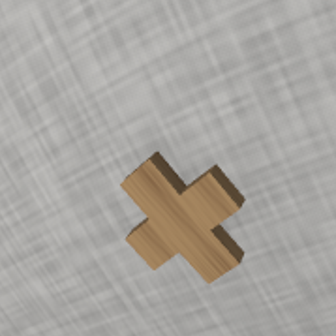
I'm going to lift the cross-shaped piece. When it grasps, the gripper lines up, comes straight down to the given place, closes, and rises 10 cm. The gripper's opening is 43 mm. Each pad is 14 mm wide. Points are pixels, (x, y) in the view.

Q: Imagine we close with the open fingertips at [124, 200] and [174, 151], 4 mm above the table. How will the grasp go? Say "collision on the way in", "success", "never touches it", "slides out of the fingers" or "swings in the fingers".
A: success
